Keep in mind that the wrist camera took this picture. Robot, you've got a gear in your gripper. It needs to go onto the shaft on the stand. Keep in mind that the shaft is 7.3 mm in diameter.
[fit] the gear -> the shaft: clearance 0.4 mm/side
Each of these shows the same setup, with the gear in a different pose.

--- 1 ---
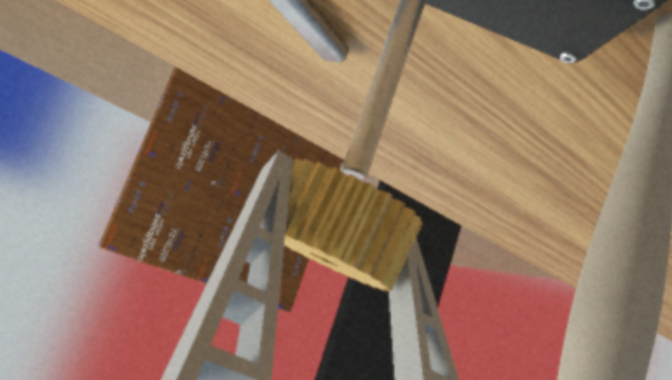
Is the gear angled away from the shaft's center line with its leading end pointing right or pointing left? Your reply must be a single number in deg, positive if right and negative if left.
+6.8
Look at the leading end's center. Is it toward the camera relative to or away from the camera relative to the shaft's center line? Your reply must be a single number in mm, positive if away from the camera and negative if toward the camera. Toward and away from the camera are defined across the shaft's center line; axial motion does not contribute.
-4.0
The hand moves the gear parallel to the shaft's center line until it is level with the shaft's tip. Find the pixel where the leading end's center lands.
(362, 173)

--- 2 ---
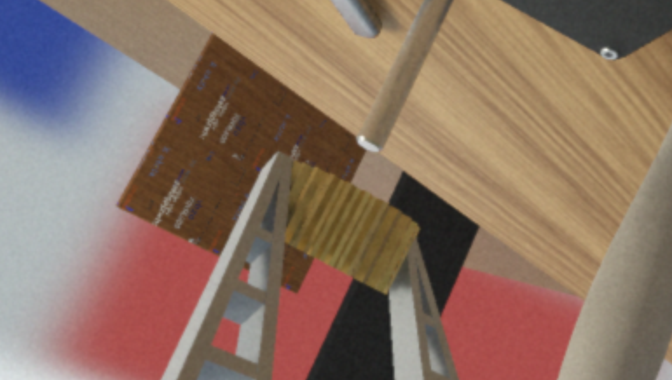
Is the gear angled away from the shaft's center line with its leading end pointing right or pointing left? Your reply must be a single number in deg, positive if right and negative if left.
+1.9
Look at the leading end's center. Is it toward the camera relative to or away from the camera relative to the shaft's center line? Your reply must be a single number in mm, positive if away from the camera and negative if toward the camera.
+3.5
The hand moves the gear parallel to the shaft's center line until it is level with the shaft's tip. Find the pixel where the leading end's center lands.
(374, 153)

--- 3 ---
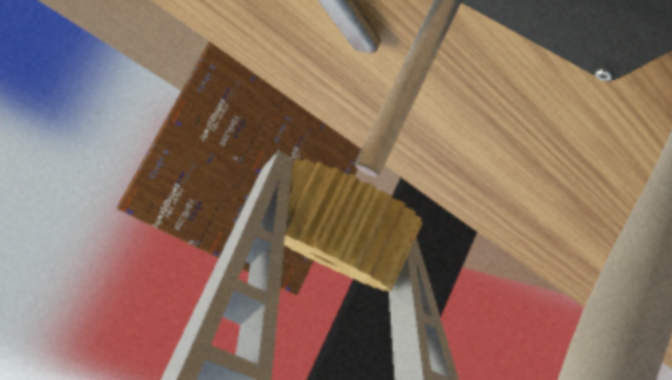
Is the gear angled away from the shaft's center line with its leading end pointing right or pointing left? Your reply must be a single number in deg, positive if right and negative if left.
0.0
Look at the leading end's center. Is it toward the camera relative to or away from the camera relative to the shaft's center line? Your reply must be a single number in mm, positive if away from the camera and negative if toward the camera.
0.0
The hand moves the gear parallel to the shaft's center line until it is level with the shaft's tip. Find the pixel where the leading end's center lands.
(366, 171)

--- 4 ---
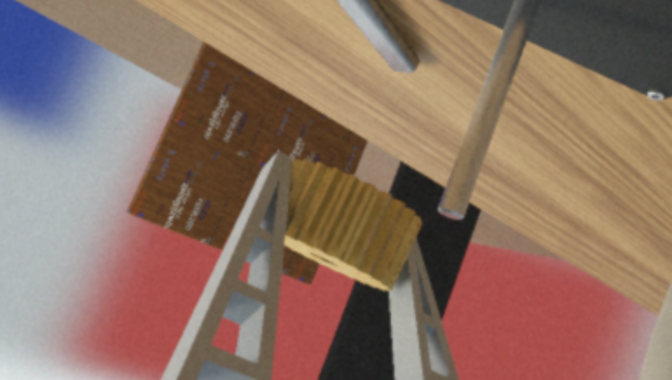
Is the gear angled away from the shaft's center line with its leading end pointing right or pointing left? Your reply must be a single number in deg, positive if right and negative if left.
+3.9
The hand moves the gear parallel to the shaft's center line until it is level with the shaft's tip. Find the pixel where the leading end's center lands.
(363, 174)

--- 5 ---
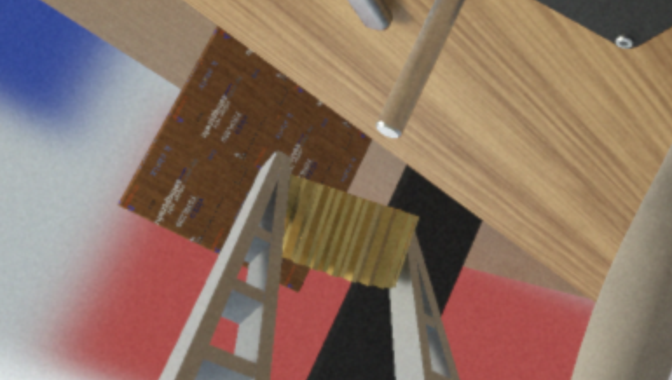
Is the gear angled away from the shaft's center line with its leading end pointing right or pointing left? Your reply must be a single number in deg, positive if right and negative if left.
-7.1
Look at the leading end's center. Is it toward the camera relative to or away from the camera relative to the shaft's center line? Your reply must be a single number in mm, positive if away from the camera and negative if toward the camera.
+3.5
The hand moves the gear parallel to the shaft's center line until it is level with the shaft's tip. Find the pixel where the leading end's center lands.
(378, 132)

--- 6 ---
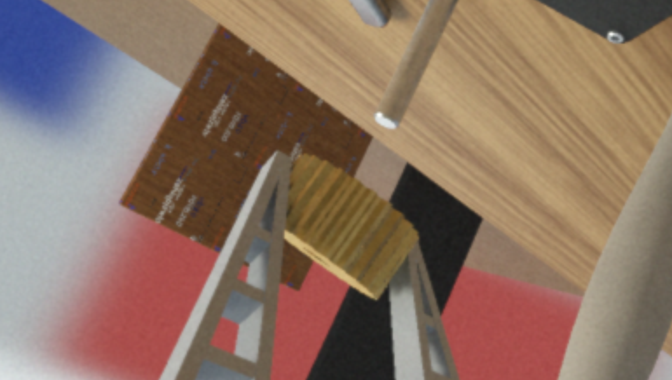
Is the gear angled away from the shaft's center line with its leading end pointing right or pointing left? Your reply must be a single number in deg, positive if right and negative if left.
+9.7
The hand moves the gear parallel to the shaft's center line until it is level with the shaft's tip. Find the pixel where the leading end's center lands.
(392, 125)
